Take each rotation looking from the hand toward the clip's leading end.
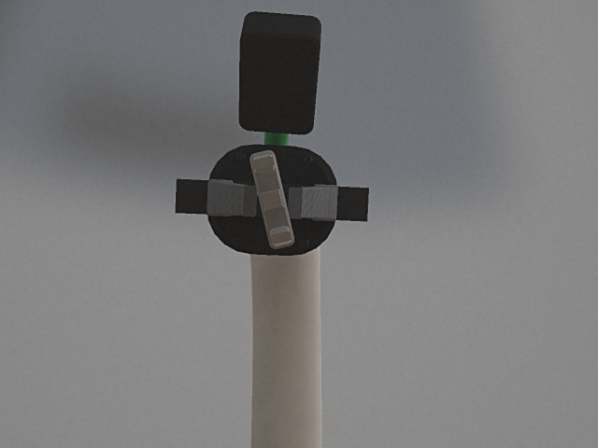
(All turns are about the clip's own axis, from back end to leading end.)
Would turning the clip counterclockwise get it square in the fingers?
yes
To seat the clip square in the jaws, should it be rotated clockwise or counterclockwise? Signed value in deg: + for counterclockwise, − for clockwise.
16
